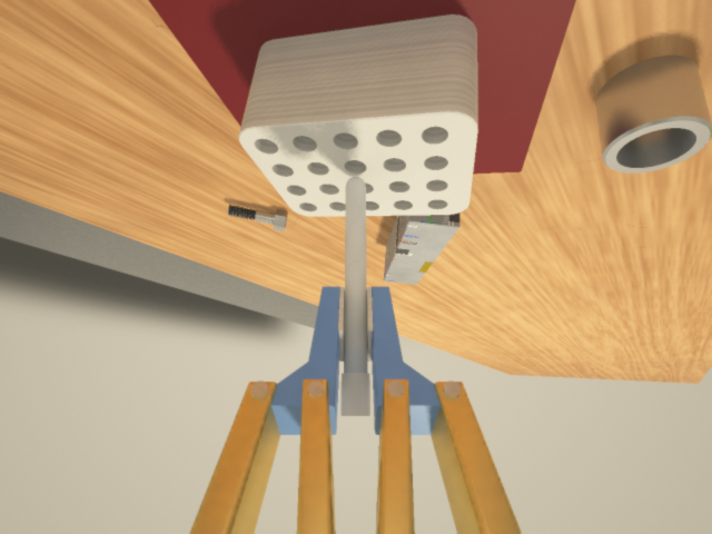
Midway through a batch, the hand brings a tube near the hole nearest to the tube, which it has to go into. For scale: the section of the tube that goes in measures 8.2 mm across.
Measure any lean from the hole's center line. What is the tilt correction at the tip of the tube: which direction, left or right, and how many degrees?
Right, 5.8°
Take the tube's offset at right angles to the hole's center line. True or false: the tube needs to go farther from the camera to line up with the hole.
False
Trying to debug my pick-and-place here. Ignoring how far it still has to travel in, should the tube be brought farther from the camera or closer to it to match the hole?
Closer
